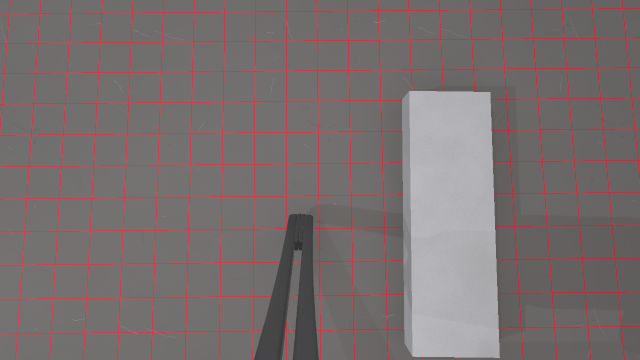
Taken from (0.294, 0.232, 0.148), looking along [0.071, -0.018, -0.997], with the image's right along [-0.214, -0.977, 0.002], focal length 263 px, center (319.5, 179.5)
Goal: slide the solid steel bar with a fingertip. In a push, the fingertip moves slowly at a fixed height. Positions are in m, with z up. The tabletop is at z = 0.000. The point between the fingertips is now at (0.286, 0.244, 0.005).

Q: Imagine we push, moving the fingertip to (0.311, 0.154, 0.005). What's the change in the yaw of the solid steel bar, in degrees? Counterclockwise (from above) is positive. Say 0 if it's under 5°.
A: -24

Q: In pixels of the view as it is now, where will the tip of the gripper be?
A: (450, 137)

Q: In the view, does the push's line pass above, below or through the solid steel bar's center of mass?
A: Above it
